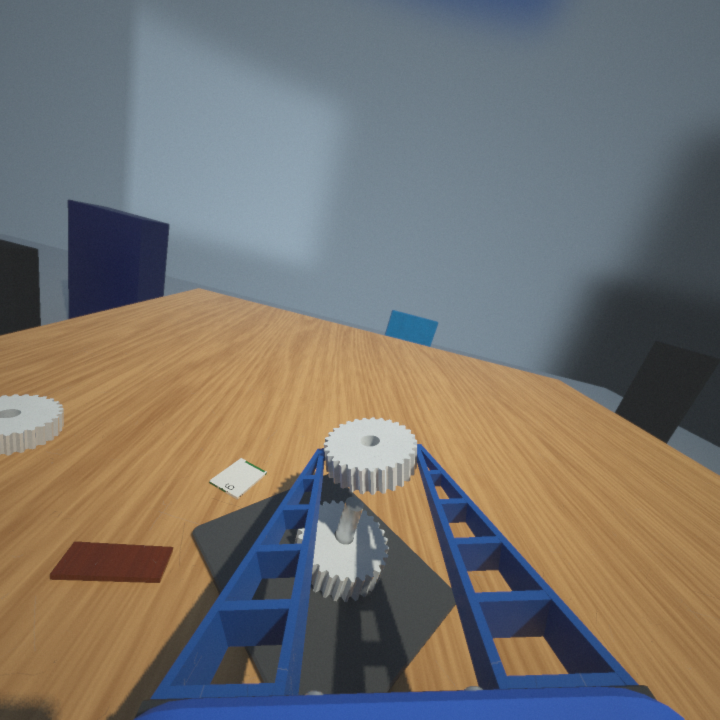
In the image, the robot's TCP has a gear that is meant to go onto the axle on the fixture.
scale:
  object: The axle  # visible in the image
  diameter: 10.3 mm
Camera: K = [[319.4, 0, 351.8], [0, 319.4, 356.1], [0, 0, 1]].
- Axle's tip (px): (354, 503)
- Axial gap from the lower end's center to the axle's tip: 16.8 mm
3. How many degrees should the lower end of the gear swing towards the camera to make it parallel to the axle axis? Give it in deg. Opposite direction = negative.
5
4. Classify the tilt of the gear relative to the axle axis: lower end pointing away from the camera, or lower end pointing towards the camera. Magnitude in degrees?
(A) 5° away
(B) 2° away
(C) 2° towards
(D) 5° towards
A
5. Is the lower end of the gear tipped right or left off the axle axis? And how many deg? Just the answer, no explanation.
17° right
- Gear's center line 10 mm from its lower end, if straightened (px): (375, 447)
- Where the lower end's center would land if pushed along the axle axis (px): (363, 485)
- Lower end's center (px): (370, 461)
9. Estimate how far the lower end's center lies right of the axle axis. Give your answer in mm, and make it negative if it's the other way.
1.2
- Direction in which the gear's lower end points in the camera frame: [0.05, 0.95, 0.32]
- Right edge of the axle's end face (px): (363, 507)
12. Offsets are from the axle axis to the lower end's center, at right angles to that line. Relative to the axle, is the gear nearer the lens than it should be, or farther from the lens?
Farther
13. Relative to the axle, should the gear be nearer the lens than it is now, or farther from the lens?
Nearer
